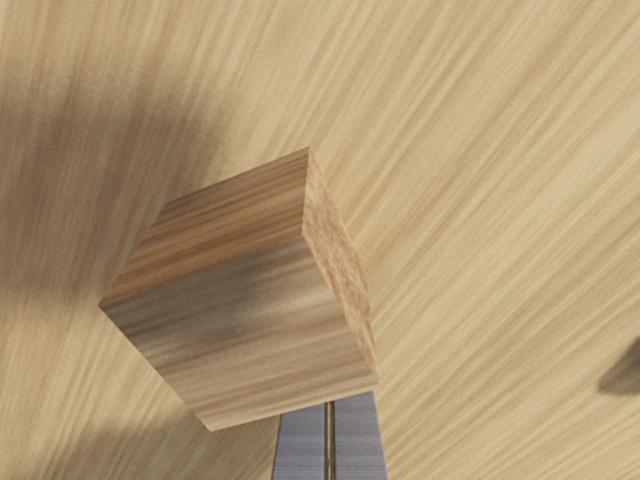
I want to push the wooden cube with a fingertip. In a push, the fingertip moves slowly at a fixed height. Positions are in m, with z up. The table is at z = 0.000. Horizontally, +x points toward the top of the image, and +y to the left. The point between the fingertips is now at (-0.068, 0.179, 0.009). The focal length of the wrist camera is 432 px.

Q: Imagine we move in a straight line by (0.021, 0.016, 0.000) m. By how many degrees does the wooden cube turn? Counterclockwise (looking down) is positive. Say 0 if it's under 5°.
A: -24
